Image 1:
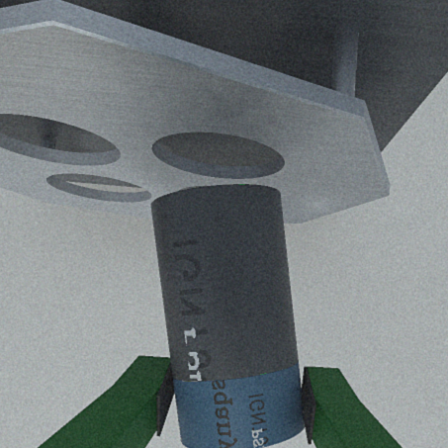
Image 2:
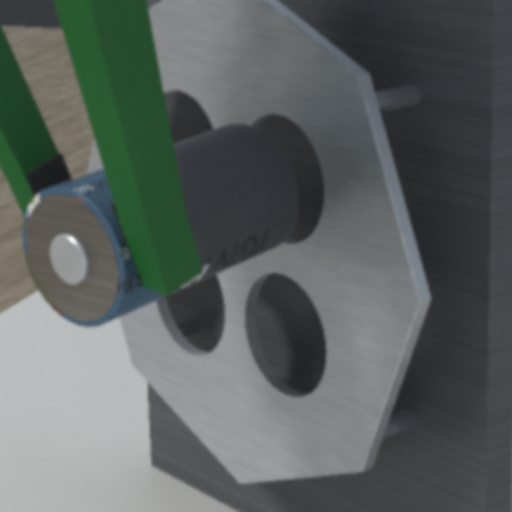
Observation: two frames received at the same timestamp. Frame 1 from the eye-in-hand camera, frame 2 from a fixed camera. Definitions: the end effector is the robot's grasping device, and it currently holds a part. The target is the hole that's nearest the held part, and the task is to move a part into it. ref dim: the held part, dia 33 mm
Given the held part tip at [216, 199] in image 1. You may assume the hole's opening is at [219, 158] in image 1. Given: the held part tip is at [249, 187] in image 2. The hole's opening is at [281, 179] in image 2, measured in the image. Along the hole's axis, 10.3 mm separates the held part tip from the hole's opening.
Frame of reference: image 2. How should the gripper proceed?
Tilt the part's tail end 6° toward the top of the picture and 9° away from the viewer, pivoting on its tip. Then guide it straight in.
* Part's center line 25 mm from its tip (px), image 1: [227, 296]
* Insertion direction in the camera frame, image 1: [0.07, -1.00, -0.01]
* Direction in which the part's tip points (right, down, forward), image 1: [-0.11, -0.99, -0.07]
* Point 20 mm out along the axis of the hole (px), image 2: [218, 193]
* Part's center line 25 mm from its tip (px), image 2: [180, 214]
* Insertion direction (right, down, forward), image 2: [0.77, -0.20, 0.61]
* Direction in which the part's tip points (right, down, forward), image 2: [0.63, -0.29, 0.72]
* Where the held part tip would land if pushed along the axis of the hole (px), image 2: [281, 179]
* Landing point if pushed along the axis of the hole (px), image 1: [219, 158]
